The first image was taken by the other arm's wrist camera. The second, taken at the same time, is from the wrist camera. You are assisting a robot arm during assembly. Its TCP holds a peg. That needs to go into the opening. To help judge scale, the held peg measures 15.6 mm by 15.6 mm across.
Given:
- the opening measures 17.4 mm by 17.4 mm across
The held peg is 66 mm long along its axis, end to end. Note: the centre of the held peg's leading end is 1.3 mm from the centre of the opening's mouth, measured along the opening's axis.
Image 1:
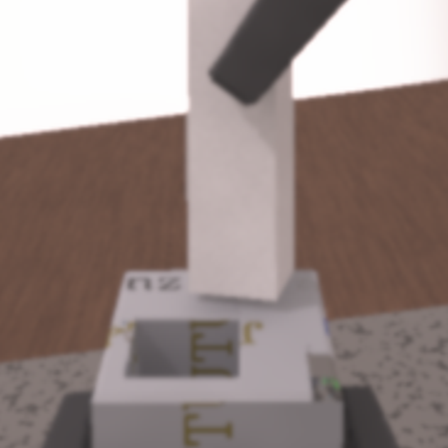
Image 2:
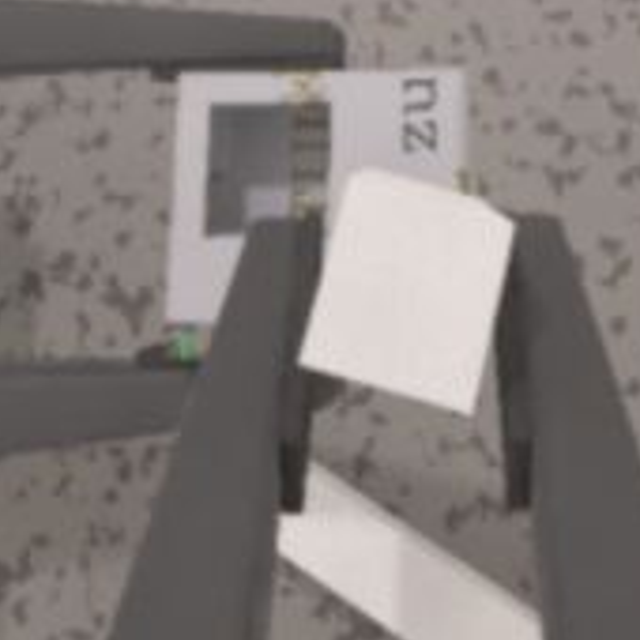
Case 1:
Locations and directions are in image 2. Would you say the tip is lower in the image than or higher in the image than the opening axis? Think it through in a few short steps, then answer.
Tip at [408, 243], opening at [268, 169]
Gap along the axis ≈ 1.3 mm
Pushed straight in, it lands at [409, 243]
Its miss has a component of 73.6 px down in the image
Scale that way ≈ 7.9 px/mm
Offset = 73.6 / 7.9 = 9.3 mm
So: Lower
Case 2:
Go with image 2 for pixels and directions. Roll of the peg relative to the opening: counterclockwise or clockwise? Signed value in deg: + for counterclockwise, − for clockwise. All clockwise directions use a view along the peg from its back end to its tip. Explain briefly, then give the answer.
Across its tip, its midline runs from [352, 227] to [464, 260]
Matched to the opening, that would run from [350, 244] to [465, 243]
So it's rolled about 15° clockwise
So: -15
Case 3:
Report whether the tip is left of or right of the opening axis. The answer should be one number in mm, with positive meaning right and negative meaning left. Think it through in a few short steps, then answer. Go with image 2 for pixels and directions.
Tip at [408, 243], opening at [268, 169]
Gap along the axis ≈ 1.3 mm
Pushed straight in, it lands at [409, 243]
Its miss has a component of 143.0 px right
Scale that way ≈ 7.2 px/mm
Offset = 143.0 / 7.2 = 19.9 mm
So: 19.9
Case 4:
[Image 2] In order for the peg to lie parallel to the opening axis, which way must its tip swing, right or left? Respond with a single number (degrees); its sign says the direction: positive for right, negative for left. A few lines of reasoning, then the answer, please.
Tip at [408, 243]
50 mm back along its center line: [408, 276]
If it were straight, that would be at [358, 277]
The difference has a component of 49.9 px right
At about 9.88 px/mm, that's 49.9 / 9.88 = 5.1 mm
Its back end leans asin(5.1 / 50) = 6° that way, so its tip points left
So: 6
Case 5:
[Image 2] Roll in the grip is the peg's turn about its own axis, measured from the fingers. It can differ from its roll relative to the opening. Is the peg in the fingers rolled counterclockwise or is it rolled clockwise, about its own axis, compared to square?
Clockwise
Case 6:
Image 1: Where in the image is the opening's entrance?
[185, 345]
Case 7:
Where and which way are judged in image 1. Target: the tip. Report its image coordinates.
[243, 280]
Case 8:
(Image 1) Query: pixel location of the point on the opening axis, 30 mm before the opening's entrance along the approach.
[182, 166]
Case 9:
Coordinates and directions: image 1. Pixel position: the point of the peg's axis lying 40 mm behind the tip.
[242, 61]
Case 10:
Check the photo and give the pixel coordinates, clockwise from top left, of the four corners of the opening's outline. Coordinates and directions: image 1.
[136, 318], [239, 317], [240, 376], [124, 377]
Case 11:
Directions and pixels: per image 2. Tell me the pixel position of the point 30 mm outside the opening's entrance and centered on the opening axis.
[218, 173]
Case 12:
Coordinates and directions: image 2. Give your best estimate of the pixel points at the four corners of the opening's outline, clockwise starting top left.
[209, 103], [331, 102], [328, 237], [202, 238]
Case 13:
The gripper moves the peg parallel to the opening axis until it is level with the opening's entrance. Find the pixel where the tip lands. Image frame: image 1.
[243, 286]
